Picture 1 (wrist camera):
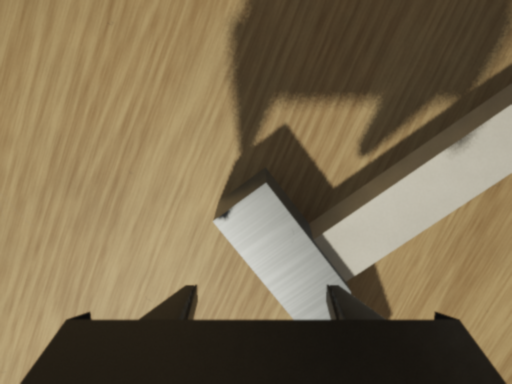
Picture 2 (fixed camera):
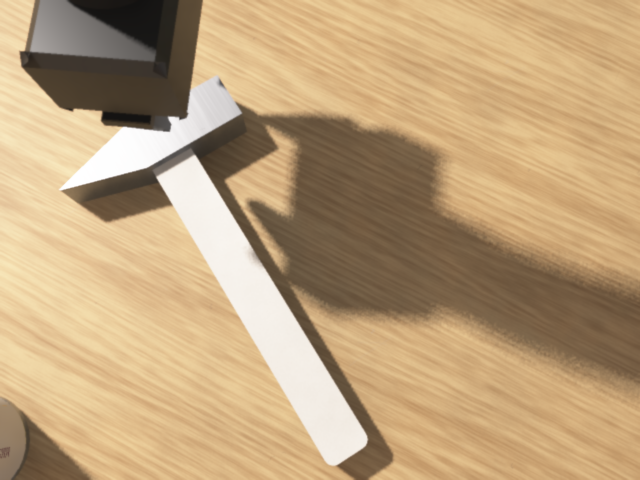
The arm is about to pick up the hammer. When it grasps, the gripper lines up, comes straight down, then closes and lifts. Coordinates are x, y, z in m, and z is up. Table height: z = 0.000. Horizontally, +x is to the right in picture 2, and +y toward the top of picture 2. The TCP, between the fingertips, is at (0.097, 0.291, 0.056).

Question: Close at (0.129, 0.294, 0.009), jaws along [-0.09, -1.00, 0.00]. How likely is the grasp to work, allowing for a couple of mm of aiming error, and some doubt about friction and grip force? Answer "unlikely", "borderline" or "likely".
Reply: unlikely
